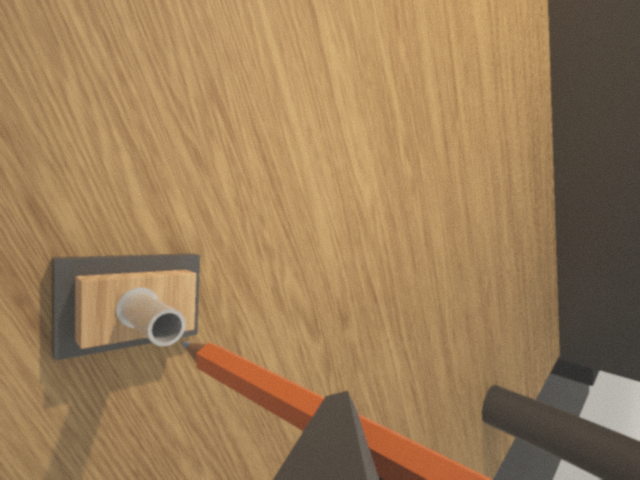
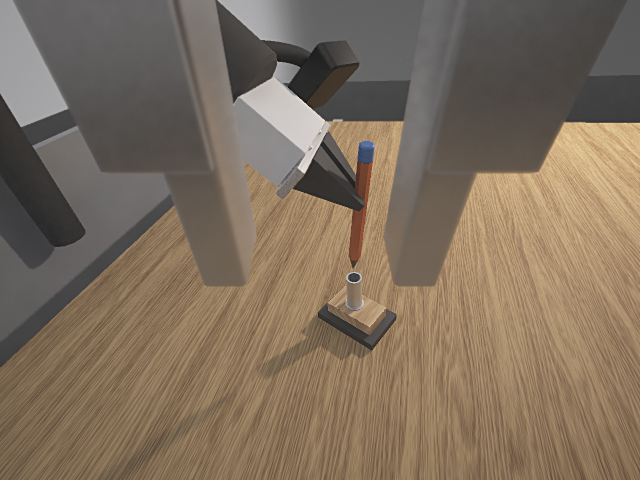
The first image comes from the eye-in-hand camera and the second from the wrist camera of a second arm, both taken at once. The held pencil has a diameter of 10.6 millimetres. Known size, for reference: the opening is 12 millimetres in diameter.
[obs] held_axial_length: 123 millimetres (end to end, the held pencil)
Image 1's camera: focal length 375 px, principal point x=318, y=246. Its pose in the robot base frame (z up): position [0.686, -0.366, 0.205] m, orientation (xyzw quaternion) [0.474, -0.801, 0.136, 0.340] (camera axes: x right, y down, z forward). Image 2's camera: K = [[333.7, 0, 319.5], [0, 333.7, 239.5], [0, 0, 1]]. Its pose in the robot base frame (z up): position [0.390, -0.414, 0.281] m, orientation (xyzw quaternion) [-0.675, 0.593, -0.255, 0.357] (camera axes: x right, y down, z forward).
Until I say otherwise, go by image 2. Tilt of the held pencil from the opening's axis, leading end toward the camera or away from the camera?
away

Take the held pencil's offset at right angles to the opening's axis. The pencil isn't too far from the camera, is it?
No, it isn't.

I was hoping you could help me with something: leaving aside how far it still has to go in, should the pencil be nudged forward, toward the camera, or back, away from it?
back

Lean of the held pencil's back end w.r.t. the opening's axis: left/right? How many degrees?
right, 5°

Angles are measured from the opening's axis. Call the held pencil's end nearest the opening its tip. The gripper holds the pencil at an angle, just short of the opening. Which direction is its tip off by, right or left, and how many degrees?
Left, 5 degrees
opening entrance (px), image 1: x=167, y=327
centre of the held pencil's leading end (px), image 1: x=184, y=343
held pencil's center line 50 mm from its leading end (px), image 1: x=275, y=393
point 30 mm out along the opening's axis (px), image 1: x=200, y=350
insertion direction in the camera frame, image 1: [-0.67, -0.10, 0.73]
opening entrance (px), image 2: x=354, y=277
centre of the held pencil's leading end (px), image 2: x=353, y=268
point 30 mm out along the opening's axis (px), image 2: x=353, y=253
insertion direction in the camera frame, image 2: [0.08, 0.78, 0.62]
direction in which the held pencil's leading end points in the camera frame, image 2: [-0.01, 0.73, 0.69]
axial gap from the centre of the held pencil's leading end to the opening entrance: 14.0 mm
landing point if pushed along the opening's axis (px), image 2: x=353, y=279
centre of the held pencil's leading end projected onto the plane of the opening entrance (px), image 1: x=169, y=333

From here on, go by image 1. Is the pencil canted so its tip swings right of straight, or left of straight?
Left

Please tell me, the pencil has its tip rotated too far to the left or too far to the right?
Too far to the left.

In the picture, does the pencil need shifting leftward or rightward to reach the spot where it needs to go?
It needs shifting leftward.

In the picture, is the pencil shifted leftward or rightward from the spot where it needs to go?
It's shifted rightward.
